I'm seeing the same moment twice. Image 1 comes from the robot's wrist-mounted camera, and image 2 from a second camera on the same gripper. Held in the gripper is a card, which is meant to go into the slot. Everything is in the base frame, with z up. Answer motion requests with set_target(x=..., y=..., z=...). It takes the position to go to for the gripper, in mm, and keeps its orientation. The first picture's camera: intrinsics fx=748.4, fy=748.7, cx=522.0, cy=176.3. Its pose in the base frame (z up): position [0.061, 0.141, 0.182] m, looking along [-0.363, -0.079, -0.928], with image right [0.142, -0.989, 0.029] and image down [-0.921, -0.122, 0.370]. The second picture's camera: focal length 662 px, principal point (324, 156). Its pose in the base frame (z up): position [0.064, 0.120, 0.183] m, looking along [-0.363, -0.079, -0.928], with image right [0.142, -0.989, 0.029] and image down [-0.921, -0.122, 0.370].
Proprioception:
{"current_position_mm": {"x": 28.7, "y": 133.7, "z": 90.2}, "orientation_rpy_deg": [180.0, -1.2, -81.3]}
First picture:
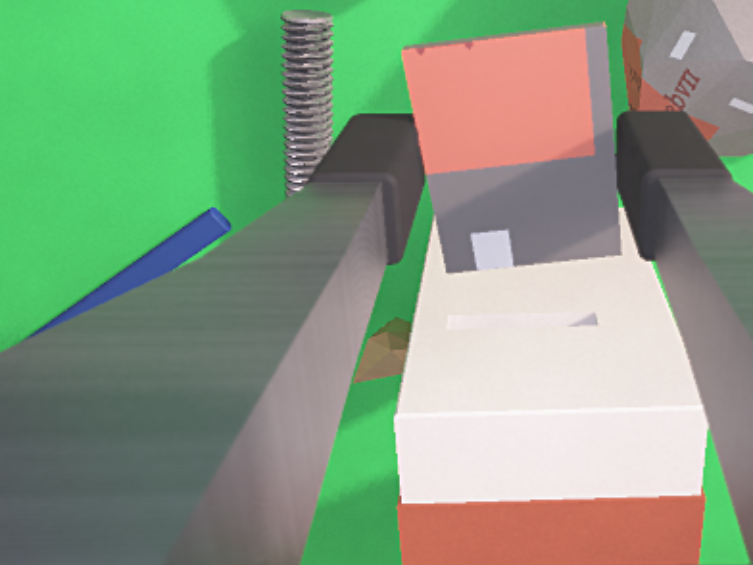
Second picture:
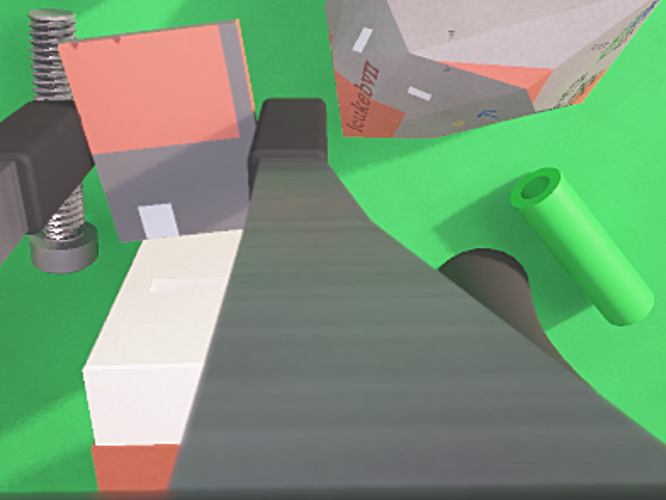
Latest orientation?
[180.0, -1.2, -81.3]

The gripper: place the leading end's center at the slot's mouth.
set_target(x=5.2, y=131.2, z=68.1)
